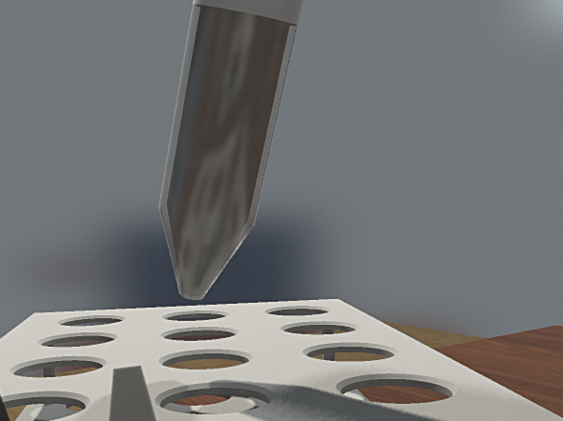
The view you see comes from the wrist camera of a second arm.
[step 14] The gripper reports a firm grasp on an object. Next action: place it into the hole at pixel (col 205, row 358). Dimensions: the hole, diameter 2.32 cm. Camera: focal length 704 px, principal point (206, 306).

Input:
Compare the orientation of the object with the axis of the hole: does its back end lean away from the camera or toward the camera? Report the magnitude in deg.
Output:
toward, 13°

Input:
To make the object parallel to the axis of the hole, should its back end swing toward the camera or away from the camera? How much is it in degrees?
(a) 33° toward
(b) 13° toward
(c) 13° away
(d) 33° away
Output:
c

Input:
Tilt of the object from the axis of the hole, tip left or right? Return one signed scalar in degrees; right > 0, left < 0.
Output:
-13

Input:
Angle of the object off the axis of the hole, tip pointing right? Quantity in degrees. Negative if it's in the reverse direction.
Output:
-13

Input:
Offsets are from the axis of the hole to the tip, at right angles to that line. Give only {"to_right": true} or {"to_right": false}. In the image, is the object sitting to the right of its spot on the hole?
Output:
{"to_right": false}

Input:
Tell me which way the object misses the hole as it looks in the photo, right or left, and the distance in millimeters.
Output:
Left, 2.9 millimeters

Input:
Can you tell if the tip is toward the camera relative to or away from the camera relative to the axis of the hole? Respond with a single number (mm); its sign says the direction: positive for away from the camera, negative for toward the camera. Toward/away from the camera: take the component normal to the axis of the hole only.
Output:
-16.4

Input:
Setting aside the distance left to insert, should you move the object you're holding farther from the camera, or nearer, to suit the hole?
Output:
Farther
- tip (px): (191, 295)
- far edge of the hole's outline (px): (204, 350)
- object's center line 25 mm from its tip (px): (210, 193)
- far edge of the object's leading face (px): (191, 291)
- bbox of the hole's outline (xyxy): [162, 349, 249, 368]
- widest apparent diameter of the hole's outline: 87 px
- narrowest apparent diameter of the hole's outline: 18 px
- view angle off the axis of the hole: 78°
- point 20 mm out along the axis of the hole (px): (202, 283)
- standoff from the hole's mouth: 19.0 mm
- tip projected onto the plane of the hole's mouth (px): (194, 373)
